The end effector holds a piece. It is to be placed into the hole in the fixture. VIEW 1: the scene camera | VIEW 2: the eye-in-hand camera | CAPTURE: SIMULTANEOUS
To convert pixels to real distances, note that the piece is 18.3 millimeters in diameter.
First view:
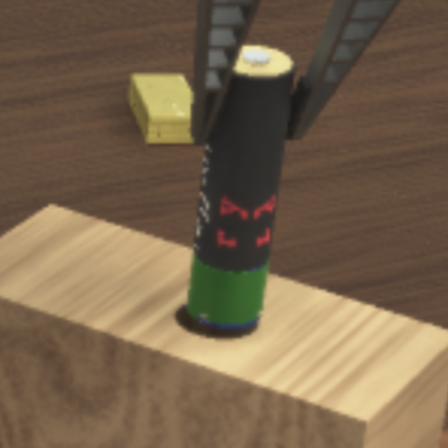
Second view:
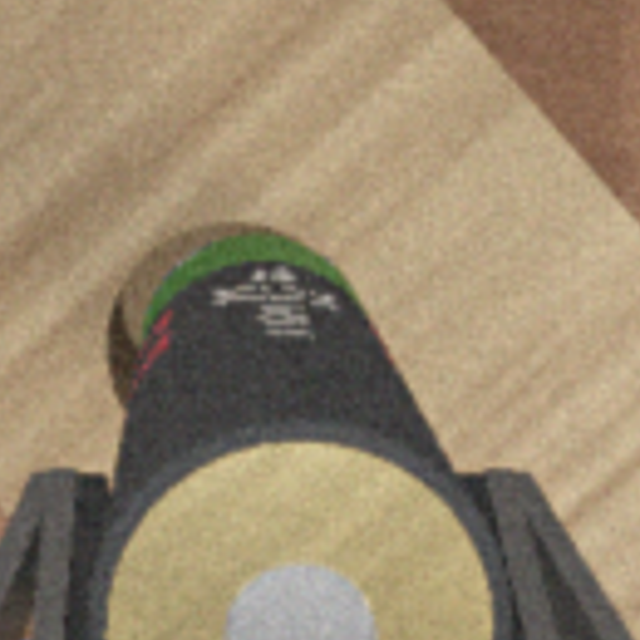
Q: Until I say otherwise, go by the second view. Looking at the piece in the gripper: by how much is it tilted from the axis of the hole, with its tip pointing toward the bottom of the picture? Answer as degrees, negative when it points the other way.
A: -2
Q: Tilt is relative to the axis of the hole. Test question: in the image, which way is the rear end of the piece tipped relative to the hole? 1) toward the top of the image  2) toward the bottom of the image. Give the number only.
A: 2
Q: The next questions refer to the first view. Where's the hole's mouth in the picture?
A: (216, 319)
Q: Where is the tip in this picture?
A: (224, 311)
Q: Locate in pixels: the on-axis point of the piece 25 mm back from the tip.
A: (235, 218)
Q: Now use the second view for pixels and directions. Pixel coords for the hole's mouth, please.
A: (231, 347)
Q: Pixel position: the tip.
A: (255, 346)
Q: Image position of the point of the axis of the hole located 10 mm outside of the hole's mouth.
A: (235, 368)
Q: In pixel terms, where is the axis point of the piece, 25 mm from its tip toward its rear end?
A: (266, 417)
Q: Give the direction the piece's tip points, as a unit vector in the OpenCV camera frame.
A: [0.01, -0.17, 0.99]
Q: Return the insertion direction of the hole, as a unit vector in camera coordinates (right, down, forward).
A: [0.00, -0.13, 0.99]
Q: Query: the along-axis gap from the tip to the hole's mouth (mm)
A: 1.9
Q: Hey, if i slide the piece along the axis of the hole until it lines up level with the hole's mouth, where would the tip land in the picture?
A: (254, 343)
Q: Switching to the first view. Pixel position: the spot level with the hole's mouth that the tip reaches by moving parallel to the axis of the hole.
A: (223, 318)
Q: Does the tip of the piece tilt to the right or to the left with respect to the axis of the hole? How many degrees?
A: 0 degrees
